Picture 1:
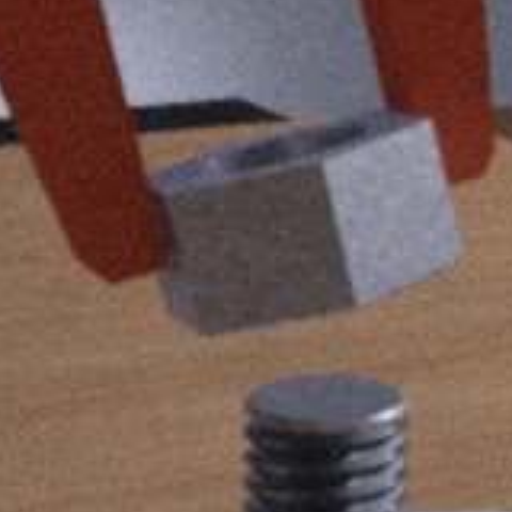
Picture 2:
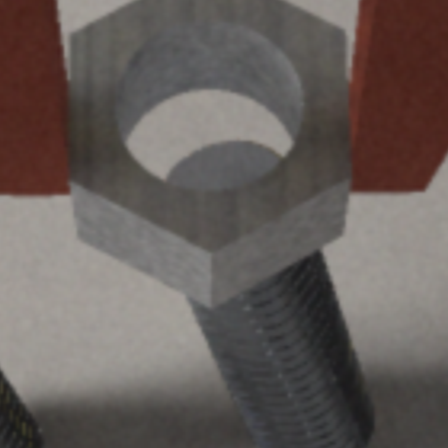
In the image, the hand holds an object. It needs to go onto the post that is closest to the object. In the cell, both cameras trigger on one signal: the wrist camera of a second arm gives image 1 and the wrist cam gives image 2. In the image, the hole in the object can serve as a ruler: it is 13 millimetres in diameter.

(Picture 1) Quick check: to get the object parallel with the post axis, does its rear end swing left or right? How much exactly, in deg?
13.6° right

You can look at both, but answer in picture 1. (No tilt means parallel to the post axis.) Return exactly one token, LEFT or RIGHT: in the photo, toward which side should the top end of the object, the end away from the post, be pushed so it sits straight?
RIGHT

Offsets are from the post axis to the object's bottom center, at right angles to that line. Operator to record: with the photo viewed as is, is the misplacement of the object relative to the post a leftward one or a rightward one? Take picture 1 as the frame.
Leftward

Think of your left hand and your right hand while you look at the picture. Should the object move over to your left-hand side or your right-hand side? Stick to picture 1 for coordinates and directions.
It should move over to the right-hand side.

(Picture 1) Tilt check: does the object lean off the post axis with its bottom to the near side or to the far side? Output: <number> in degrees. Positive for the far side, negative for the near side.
-3.7

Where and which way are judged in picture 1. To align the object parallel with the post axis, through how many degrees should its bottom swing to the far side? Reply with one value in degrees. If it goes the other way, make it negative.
3.7

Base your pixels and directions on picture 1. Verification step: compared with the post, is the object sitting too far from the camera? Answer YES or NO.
YES

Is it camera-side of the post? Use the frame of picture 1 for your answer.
No.

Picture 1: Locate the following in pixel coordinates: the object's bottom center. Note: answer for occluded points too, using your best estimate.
(313, 289)

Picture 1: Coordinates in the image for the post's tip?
(325, 397)

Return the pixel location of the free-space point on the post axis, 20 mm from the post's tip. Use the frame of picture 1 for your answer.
(325, 118)

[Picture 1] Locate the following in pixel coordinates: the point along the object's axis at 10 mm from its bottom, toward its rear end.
(279, 153)

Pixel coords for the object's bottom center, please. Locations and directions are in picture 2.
(209, 169)

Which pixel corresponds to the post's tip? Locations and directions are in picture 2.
(225, 201)

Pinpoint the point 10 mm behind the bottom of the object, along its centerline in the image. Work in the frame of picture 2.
(209, 105)

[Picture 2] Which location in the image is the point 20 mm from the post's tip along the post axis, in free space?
(165, 48)

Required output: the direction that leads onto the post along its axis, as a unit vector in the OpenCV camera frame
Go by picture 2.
[0.20, 0.40, 0.89]

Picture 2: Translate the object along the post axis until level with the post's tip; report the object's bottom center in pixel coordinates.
(230, 221)

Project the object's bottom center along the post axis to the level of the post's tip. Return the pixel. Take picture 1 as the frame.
(313, 390)

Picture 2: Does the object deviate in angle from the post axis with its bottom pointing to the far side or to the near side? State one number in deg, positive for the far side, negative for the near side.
10.9

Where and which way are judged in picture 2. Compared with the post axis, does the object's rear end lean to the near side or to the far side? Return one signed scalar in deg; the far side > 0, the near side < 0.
-10.9
